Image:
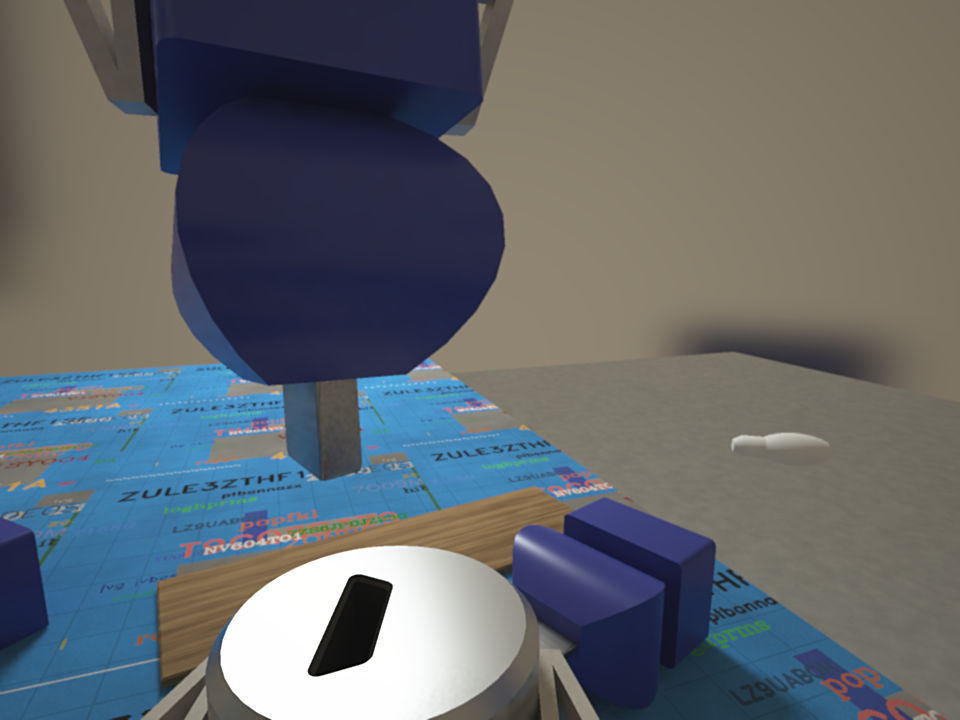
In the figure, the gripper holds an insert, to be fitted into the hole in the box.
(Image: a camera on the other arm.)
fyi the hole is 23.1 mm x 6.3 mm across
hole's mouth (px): [357, 617]
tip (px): [323, 463]
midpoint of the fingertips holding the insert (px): [306, 120]
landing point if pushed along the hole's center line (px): [330, 621]
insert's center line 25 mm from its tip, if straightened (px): [315, 284]

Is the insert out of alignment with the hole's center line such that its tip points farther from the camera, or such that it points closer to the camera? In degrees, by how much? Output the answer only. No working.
8 degrees closer

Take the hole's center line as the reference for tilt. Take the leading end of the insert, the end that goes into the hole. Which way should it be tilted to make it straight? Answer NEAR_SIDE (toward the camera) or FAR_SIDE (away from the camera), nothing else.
FAR_SIDE

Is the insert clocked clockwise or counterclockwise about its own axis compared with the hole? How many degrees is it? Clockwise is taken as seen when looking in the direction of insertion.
30 degrees counterclockwise

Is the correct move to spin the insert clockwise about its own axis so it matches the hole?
yes

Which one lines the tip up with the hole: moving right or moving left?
right

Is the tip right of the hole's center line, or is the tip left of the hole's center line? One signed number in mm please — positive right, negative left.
-4

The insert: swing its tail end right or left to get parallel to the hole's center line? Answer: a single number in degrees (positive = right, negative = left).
+1
